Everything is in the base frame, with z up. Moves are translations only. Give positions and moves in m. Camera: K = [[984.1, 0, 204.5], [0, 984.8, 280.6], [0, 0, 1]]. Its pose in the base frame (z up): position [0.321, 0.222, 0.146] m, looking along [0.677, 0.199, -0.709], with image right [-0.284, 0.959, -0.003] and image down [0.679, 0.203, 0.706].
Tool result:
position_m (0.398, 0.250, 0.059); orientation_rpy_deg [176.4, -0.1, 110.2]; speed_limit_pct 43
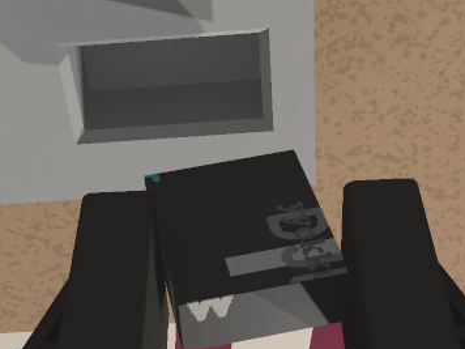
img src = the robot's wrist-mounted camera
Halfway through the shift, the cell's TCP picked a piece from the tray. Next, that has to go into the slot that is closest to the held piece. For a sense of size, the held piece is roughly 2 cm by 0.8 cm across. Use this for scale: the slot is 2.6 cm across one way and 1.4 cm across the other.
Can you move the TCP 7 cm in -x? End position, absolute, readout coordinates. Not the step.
(0.328, 0.250, 0.059)
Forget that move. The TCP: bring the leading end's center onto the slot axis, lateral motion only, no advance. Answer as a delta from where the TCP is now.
(-0.004, -0.009, 0.000)
